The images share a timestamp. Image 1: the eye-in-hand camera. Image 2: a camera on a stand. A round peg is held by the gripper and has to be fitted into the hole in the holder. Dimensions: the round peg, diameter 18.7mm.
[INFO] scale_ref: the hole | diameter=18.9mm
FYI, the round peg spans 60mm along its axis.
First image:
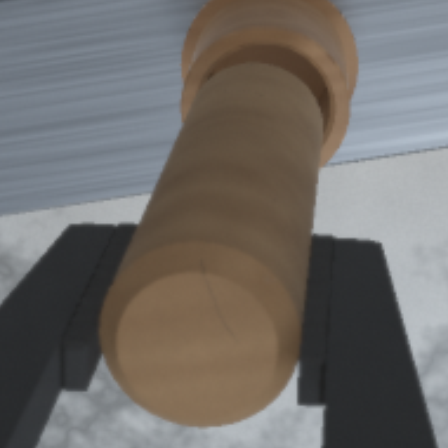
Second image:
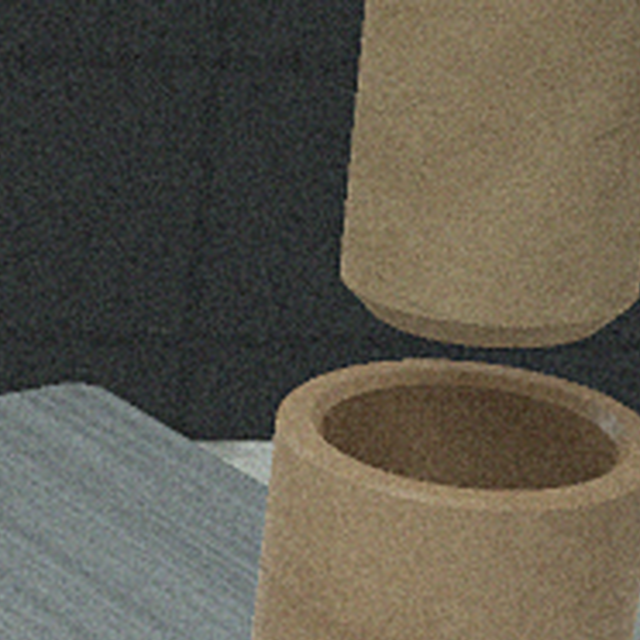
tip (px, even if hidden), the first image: [256, 122]
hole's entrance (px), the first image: [265, 108]
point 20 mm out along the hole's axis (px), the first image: [260, 159]
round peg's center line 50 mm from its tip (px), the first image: [210, 294]
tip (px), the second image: [485, 311]
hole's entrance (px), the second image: [470, 427]
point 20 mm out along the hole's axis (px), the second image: [514, 121]
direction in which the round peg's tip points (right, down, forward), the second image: [-0.02, 0.88, 0.48]
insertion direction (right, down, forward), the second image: [-0.04, 0.85, 0.52]
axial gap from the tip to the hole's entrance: 7.4 mm
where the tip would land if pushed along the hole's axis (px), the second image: [469, 421]
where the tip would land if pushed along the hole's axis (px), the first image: [258, 105]
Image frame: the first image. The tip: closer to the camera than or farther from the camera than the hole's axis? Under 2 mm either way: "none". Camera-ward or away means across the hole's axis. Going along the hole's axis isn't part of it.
none
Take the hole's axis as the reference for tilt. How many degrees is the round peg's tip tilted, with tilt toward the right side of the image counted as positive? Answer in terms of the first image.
3°
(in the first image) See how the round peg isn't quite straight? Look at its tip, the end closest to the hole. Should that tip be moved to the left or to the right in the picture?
Left
